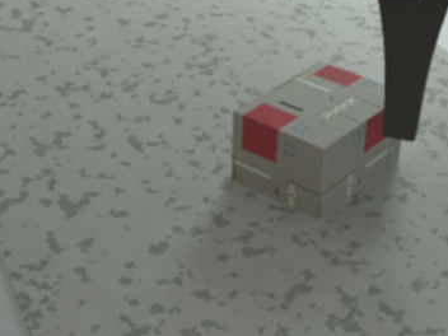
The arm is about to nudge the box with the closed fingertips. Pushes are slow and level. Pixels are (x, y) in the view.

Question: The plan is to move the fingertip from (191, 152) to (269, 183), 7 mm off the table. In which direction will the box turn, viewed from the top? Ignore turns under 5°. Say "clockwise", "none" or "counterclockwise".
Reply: counterclockwise
